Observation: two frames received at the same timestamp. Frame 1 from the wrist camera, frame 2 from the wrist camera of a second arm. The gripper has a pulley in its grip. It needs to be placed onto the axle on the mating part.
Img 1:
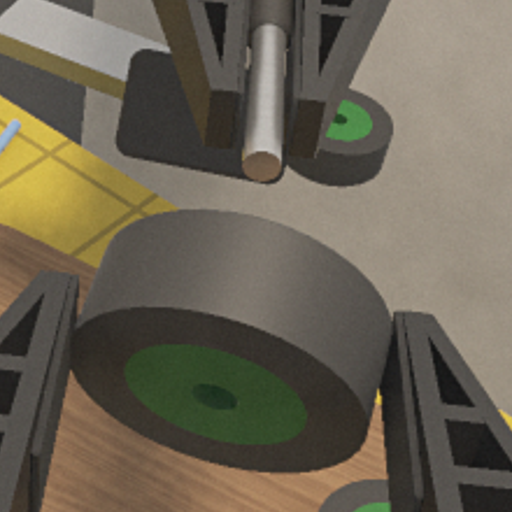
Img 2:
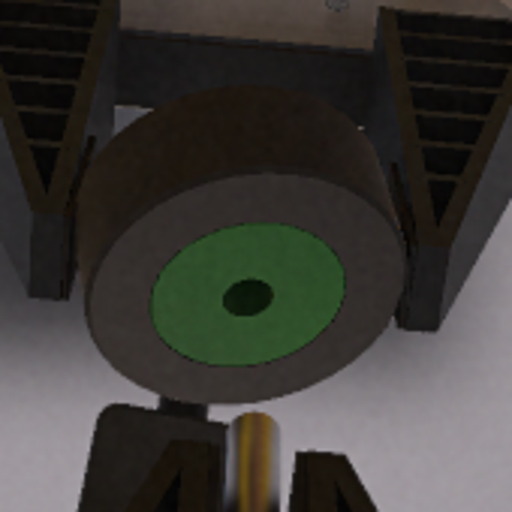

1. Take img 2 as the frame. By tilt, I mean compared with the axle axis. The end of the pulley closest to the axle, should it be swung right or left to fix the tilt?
It should be swung left.
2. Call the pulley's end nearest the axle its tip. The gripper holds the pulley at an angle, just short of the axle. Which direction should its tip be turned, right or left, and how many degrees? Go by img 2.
Left, 10 degrees
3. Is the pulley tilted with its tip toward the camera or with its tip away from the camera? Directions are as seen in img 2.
It's tilted 13° with its tip away from the camera.
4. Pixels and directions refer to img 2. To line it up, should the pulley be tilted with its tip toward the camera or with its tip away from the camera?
Tilt it 13° with its tip toward the camera.
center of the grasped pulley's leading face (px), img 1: [245, 300]
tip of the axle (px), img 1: [261, 166]
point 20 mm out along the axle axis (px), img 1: [257, 247]
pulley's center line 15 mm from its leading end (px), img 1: [218, 383]
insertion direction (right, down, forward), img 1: [0.09, -0.74, 0.67]
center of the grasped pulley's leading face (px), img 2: [247, 298]
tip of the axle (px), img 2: [254, 433]
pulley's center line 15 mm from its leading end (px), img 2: [231, 225]
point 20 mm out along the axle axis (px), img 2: [257, 345]
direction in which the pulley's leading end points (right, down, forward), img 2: [0.13, 0.78, -0.61]
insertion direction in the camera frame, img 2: [-0.05, 0.62, -0.78]
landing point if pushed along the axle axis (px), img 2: [242, 434]
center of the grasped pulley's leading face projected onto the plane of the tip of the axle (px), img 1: [253, 163]
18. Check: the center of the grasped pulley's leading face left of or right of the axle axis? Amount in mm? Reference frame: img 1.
left, 1.4 mm
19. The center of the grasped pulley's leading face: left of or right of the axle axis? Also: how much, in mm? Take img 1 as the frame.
left, 1.4 mm
